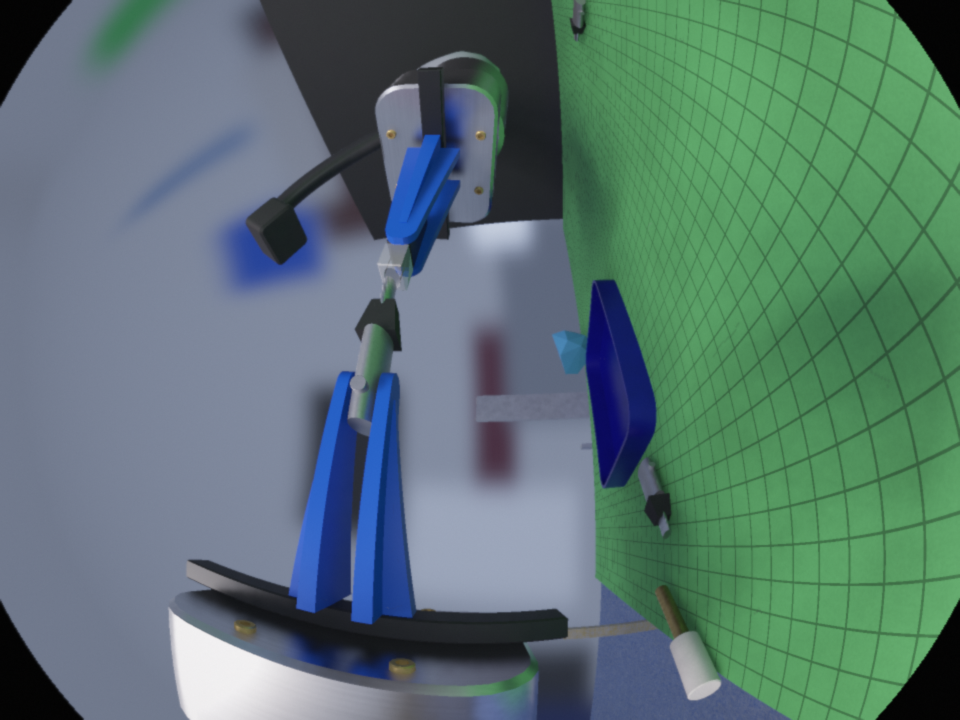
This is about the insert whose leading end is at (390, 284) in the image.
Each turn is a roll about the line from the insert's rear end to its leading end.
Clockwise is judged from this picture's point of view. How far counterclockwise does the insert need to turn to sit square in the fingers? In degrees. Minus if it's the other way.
0
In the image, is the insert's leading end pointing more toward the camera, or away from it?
Away
